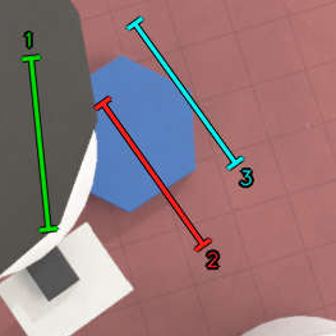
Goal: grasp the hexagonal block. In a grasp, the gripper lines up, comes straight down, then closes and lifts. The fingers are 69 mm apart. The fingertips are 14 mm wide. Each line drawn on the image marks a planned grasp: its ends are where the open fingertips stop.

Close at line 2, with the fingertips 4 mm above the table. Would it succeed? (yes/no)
no
